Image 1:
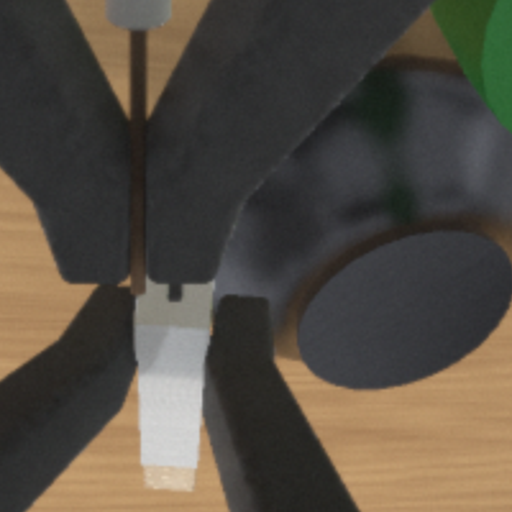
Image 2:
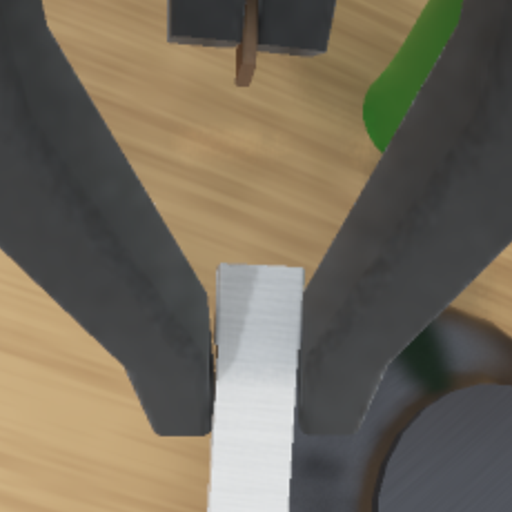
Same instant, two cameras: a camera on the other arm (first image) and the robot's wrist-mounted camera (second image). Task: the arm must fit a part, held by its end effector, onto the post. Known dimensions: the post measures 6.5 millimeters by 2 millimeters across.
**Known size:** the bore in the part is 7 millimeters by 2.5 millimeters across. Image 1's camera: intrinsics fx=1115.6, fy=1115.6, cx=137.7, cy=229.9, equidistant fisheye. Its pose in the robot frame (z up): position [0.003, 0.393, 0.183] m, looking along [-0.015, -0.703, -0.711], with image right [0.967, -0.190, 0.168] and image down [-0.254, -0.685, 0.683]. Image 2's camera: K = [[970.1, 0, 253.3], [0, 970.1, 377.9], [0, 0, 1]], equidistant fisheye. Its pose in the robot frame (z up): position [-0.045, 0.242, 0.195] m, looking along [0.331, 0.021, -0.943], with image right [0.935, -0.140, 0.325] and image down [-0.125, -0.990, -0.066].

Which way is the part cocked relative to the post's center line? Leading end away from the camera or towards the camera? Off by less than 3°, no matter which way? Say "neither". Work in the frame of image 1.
Towards
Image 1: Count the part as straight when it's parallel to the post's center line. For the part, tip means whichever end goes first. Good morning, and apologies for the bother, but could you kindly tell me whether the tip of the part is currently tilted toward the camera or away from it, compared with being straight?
Toward
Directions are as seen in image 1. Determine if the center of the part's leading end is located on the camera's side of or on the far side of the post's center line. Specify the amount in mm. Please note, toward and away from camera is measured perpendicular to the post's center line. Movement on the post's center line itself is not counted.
Far side, 22 mm
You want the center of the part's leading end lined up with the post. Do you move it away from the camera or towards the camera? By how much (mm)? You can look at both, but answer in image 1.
Towards, 22 mm
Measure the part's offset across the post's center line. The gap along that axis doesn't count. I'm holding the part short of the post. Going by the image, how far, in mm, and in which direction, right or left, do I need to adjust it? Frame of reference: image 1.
5 mm, left
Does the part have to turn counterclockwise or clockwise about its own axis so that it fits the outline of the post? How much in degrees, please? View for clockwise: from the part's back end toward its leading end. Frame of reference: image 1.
Clockwise, 5.5°
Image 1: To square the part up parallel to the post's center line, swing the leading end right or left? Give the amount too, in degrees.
Right, 0.5°
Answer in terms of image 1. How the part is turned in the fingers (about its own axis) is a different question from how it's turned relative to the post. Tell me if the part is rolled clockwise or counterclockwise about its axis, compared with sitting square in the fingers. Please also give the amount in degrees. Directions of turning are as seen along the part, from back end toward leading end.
Clockwise, 3.4°
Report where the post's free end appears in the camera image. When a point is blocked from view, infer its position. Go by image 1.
[138, 279]
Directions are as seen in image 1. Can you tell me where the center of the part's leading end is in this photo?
[175, 283]
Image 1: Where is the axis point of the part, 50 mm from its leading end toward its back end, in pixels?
[172, 422]
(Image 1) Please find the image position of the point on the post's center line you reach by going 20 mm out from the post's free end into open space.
[138, 385]
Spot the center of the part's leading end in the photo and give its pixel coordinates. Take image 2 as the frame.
[258, 266]
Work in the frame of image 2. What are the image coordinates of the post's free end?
[245, 75]
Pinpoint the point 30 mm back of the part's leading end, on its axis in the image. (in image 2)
[247, 469]
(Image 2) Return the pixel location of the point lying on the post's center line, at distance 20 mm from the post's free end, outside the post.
[241, 216]
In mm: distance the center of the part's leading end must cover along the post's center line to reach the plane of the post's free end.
19 mm
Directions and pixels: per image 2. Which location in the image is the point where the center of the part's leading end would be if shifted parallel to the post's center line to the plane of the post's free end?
[261, 148]
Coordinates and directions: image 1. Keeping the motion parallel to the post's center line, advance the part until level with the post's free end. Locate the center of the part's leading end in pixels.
[178, 185]
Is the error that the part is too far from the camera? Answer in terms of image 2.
Yes
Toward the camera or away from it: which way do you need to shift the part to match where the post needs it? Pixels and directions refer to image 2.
Toward
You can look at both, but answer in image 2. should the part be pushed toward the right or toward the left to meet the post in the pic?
toward the left
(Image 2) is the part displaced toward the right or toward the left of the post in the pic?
toward the right
